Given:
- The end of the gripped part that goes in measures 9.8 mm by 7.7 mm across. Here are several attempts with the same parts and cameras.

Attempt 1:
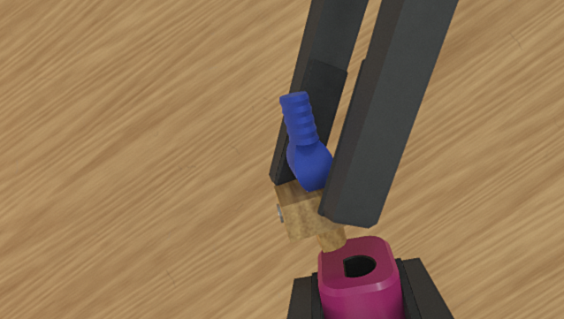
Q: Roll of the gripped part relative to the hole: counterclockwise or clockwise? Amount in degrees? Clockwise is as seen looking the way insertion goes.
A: counterclockwise, 11°
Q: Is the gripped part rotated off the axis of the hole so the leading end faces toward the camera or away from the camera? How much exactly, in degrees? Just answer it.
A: toward, 5°
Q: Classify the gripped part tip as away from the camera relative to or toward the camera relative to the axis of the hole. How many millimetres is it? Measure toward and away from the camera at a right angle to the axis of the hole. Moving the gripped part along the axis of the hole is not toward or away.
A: away, 3 mm
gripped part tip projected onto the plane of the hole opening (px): (333, 264)

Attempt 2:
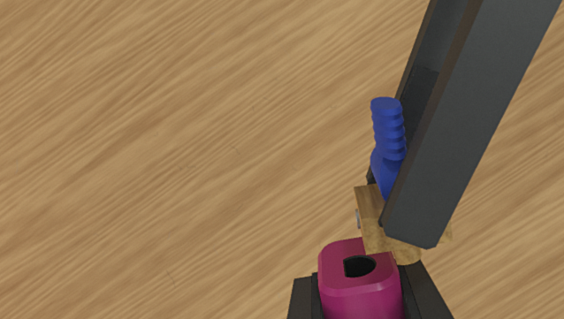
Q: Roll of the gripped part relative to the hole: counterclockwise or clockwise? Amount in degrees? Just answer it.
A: 0°
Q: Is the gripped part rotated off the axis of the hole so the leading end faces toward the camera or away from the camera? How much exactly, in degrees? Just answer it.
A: toward, 2°
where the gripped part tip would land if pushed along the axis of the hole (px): (404, 259)

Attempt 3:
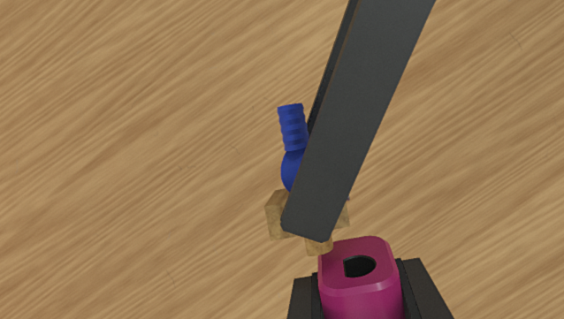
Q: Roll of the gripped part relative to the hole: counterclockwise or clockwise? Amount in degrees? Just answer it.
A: 0°
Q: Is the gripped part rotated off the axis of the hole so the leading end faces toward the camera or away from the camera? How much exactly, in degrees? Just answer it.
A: toward, 11°
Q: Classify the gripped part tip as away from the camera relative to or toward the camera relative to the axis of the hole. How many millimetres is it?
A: away, 8 mm
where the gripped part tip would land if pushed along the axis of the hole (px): (319, 258)

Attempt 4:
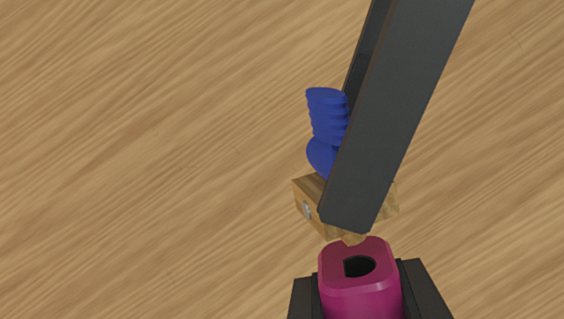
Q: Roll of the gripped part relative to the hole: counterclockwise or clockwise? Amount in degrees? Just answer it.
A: counterclockwise, 21°
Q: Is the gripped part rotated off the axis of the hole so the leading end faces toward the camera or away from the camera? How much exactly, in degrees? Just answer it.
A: away, 3°
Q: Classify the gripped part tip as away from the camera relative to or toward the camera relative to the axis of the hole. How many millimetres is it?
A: away, 6 mm
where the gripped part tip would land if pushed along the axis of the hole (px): (353, 255)

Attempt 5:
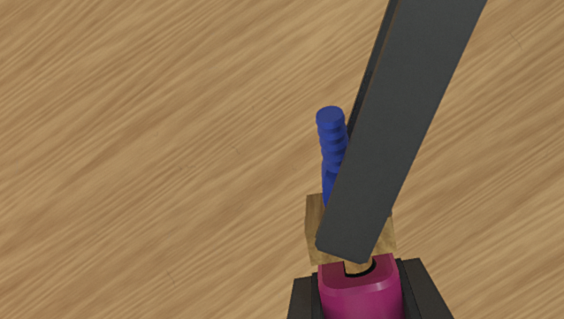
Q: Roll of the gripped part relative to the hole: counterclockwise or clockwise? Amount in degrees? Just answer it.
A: 0°
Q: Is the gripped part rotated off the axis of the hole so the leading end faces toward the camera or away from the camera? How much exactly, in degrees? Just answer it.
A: 0°
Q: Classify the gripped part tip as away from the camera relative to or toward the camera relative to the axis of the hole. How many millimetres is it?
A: 0 mm
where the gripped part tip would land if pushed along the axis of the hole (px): (355, 266)

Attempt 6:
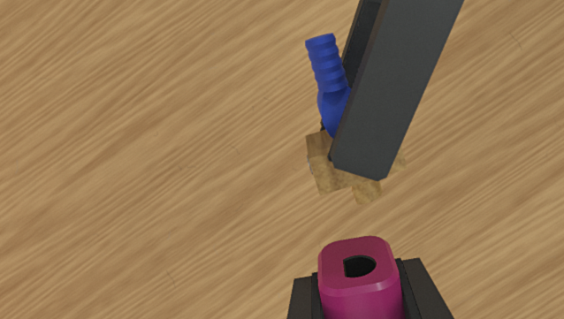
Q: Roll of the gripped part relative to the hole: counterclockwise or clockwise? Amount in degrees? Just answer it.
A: counterclockwise, 3°
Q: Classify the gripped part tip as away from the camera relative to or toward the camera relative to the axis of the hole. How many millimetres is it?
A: toward, 1 mm
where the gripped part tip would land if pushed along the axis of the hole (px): (376, 264)

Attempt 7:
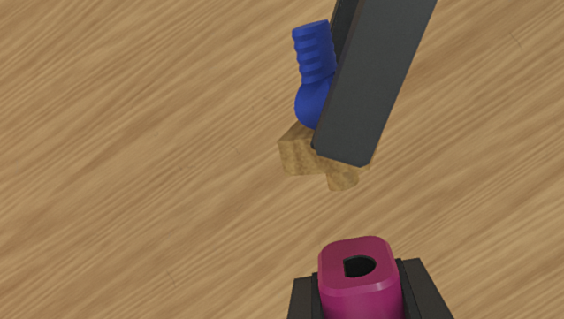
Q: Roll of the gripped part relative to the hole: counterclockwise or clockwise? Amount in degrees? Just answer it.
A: clockwise, 17°
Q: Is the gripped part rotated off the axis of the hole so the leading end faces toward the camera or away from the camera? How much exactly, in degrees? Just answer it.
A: away, 3°
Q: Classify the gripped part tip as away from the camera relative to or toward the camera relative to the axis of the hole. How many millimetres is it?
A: away, 4 mm
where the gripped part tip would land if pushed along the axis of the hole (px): (355, 259)
